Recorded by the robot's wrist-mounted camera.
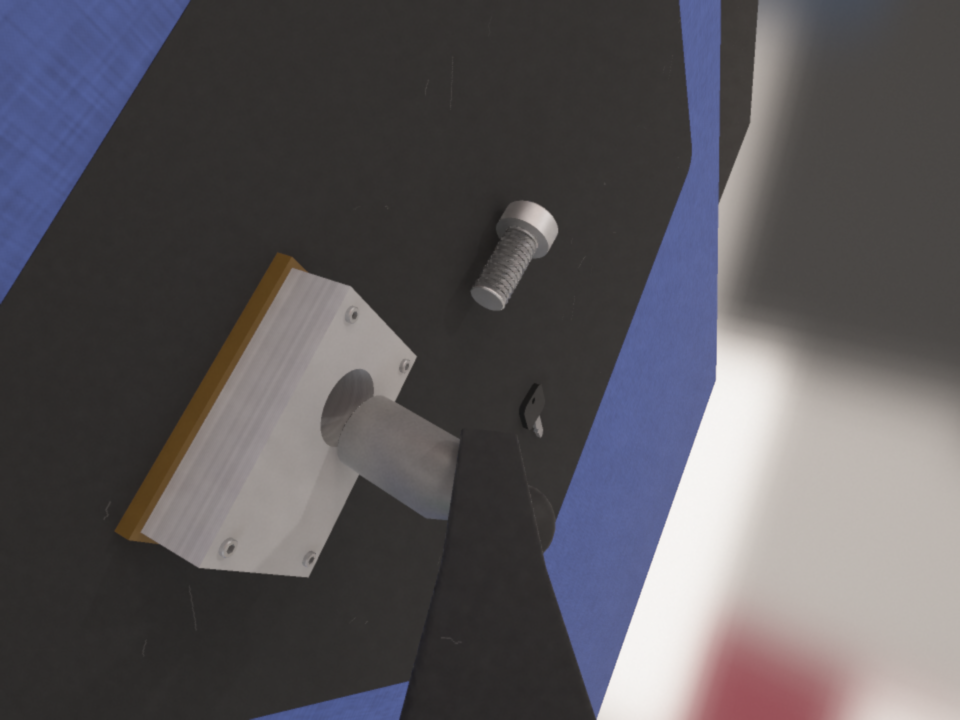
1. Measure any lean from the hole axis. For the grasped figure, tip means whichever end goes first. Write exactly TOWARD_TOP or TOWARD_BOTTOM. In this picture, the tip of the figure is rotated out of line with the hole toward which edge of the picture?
TOWARD_TOP
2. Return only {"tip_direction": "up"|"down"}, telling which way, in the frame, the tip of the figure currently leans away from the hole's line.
{"tip_direction": "up"}
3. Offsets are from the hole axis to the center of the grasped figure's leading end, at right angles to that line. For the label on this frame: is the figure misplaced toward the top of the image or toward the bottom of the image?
Bottom
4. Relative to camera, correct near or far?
Near
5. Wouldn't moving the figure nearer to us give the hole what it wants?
Yes
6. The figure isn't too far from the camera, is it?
Yes, it is.
